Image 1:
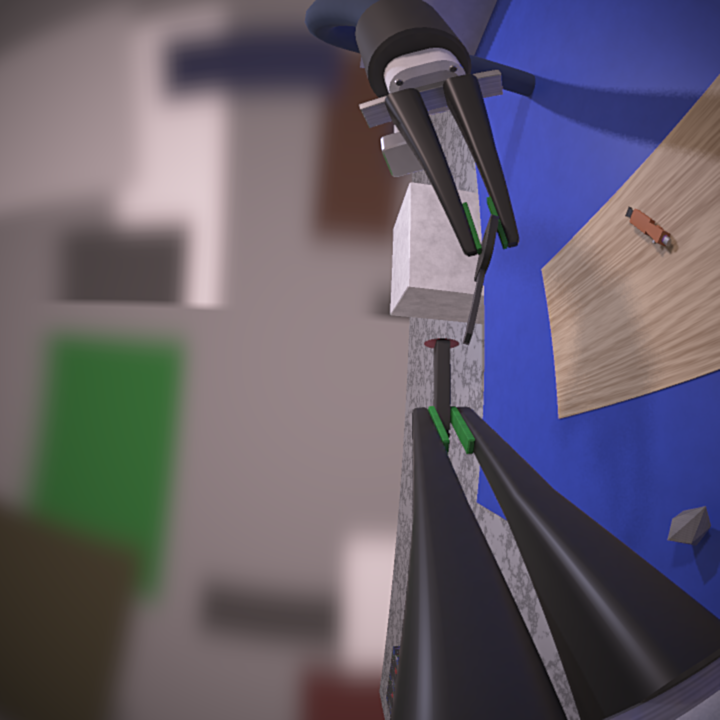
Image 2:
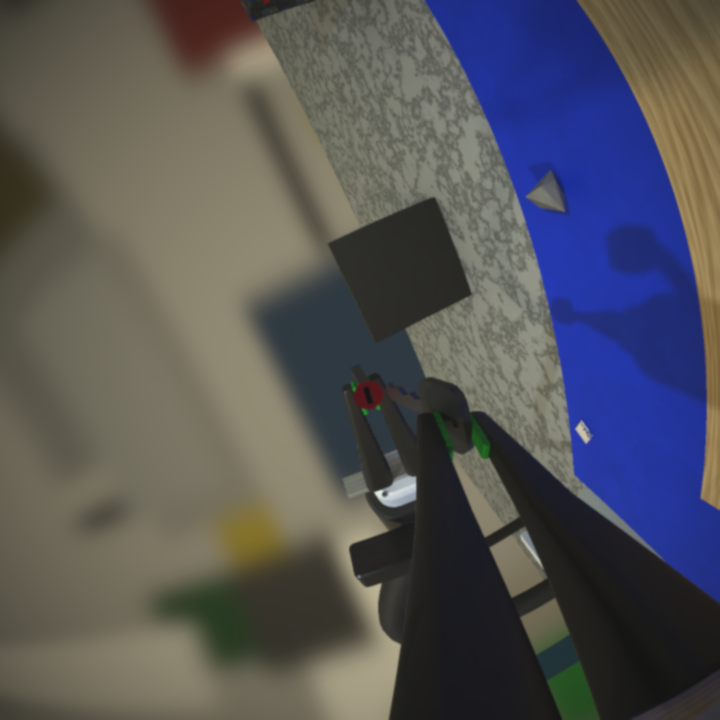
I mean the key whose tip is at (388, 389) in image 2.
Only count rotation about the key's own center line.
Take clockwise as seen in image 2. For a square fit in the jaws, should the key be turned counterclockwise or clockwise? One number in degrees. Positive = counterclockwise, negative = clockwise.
-16
